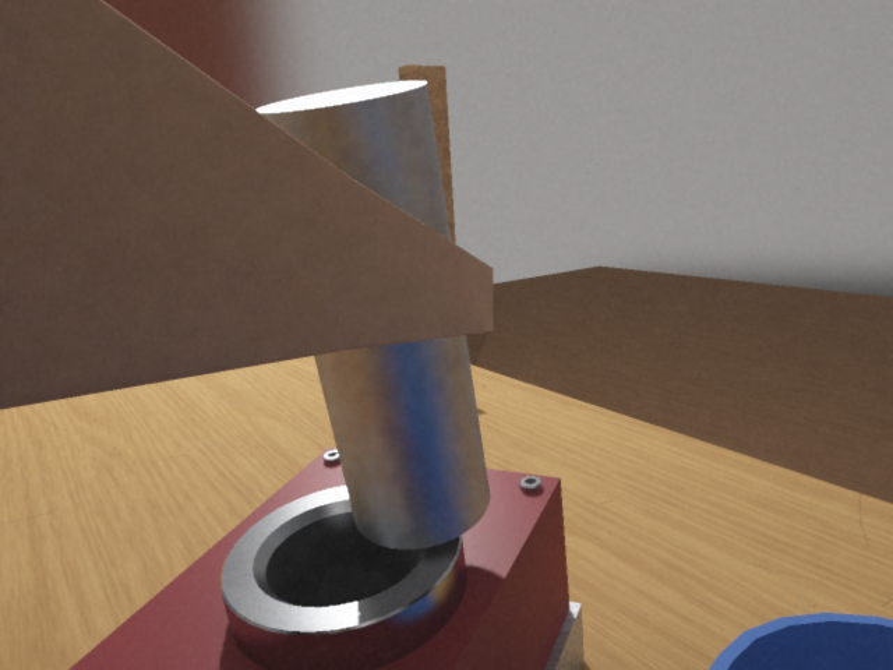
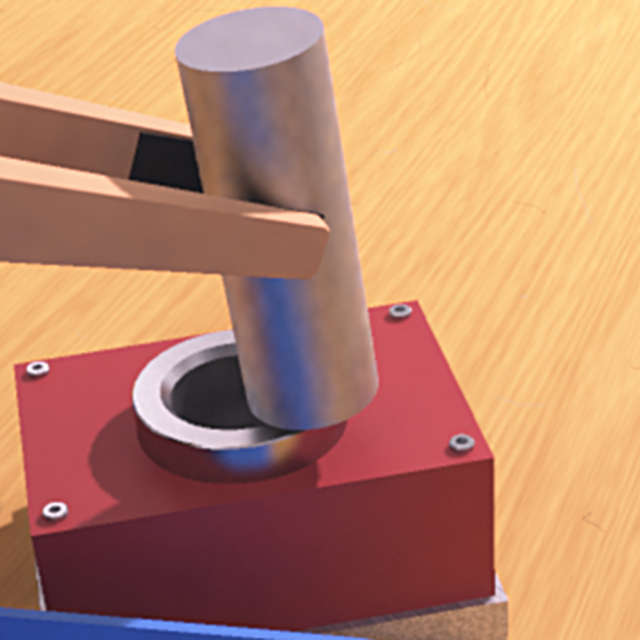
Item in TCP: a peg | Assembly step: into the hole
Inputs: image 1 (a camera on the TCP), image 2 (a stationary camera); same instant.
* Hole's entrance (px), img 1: (342, 546)
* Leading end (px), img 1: (422, 502)
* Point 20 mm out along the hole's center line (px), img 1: (325, 454)
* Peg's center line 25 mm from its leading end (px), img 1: (400, 394)
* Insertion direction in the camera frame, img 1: [0.11, 0.94, 0.32]
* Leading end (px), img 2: (312, 390)
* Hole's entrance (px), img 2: (238, 384)
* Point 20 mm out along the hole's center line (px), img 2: (229, 304)
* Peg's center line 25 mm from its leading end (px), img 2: (294, 289)
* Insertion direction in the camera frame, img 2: [0.08, 0.81, 0.58]
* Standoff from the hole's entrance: 2.4 mm
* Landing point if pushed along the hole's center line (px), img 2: (313, 399)
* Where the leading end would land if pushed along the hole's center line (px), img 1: (423, 512)

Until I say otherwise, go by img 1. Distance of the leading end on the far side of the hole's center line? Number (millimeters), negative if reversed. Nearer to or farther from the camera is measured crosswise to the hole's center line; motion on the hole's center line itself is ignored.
5.9

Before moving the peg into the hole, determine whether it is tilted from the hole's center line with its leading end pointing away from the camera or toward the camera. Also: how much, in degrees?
Away, 4°

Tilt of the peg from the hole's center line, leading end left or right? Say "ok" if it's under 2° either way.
Right

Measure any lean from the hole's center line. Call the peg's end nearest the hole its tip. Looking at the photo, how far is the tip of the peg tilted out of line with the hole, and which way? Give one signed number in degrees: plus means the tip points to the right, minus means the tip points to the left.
3°

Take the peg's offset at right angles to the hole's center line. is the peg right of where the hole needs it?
yes

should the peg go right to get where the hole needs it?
no

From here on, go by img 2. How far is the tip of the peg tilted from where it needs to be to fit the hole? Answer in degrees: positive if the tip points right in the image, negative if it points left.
+5°

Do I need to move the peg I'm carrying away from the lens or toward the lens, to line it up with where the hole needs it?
I need to move it away from the lens.

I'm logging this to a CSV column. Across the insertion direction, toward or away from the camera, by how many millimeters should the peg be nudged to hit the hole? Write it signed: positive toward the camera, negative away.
-8.4
